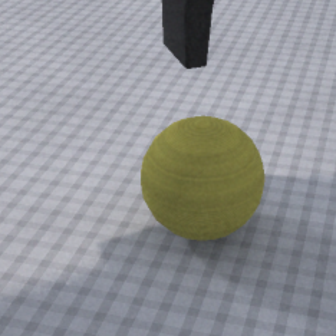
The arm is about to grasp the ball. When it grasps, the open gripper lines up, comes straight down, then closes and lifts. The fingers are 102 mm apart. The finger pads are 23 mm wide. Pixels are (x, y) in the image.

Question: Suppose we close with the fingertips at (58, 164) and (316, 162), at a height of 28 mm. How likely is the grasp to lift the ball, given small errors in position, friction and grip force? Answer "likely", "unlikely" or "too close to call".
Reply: likely
